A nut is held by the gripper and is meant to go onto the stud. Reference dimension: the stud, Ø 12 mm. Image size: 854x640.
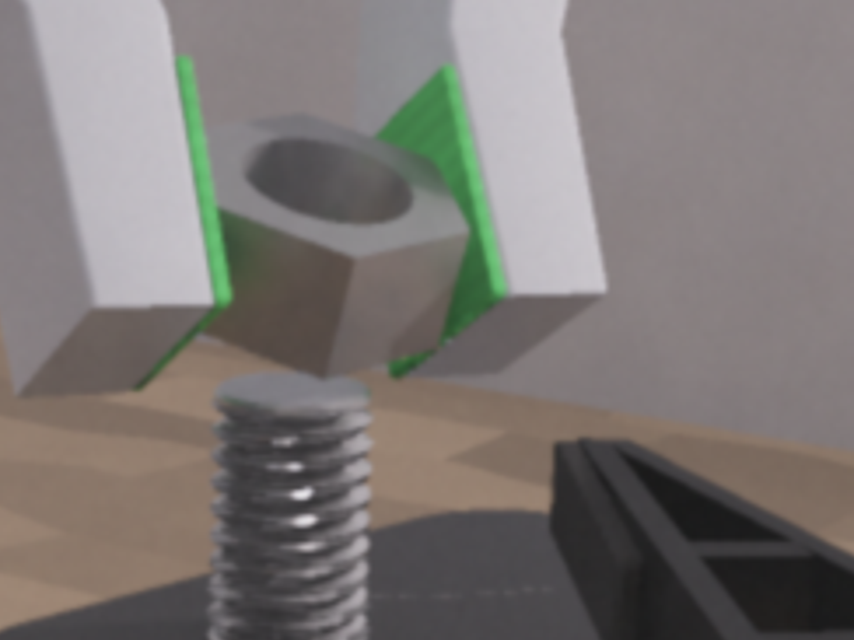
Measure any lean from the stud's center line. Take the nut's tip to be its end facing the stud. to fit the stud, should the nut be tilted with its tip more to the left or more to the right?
right

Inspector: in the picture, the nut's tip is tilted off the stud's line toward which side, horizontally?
Left

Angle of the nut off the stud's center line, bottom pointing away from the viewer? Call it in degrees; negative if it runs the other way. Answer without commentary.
19

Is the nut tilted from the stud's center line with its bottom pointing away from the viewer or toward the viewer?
Away
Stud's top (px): (292, 387)
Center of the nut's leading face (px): (297, 300)
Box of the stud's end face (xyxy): [213, 370, 371, 406]
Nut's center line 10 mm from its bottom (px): (327, 182)
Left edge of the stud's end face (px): (213, 386)
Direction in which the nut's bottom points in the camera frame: [-0.23, 0.91, 0.34]
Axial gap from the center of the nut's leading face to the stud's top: 5.8 mm
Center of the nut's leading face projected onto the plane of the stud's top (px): (296, 376)
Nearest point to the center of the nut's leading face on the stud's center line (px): (294, 309)
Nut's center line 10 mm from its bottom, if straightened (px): (300, 166)
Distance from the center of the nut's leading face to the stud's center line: 3.7 mm
